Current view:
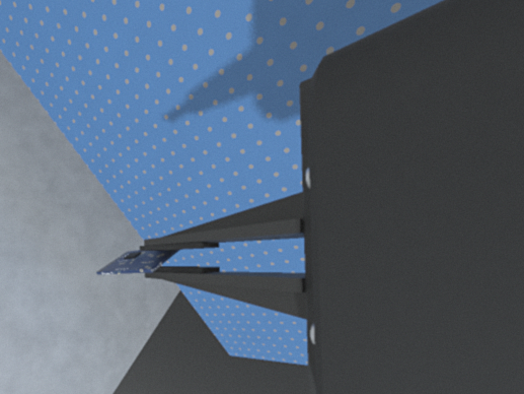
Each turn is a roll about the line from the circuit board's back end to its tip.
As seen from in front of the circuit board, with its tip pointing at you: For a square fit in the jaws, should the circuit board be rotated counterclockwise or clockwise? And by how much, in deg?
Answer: counterclockwise, 27°
